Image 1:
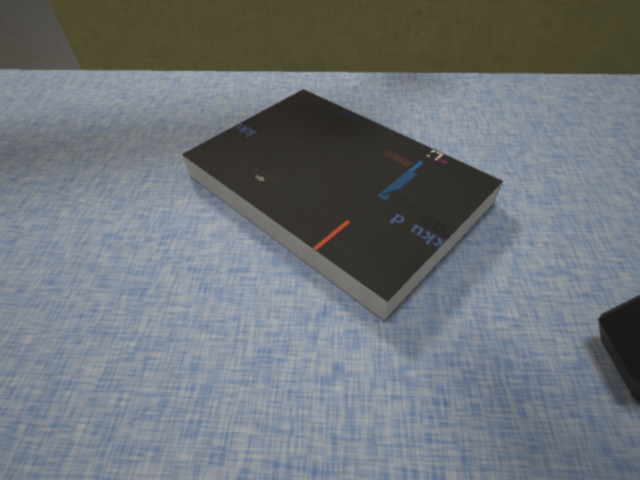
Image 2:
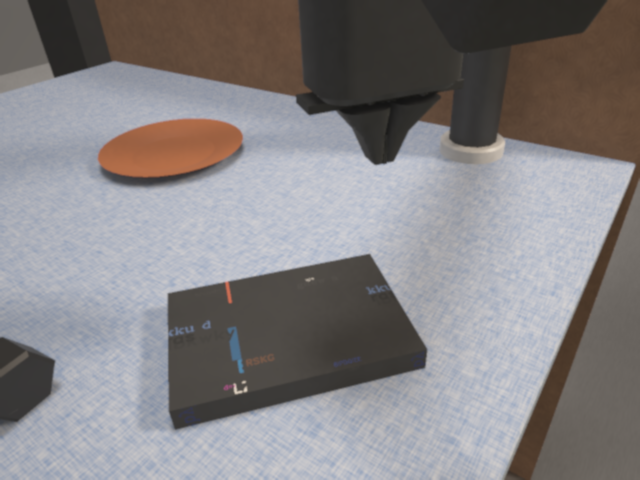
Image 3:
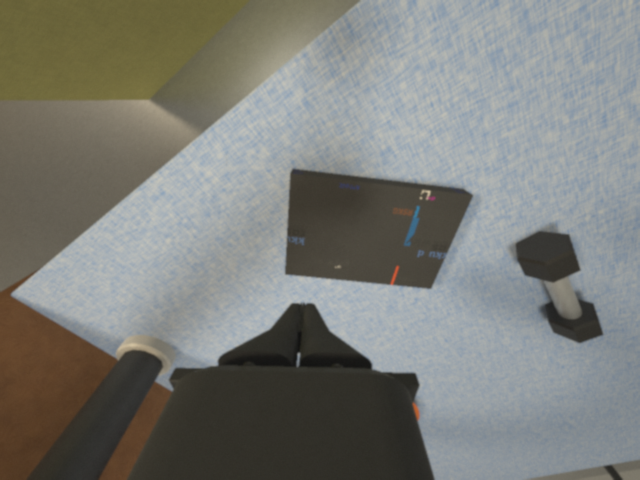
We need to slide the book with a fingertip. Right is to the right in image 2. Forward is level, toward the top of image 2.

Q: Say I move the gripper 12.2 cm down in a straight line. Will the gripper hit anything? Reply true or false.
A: false
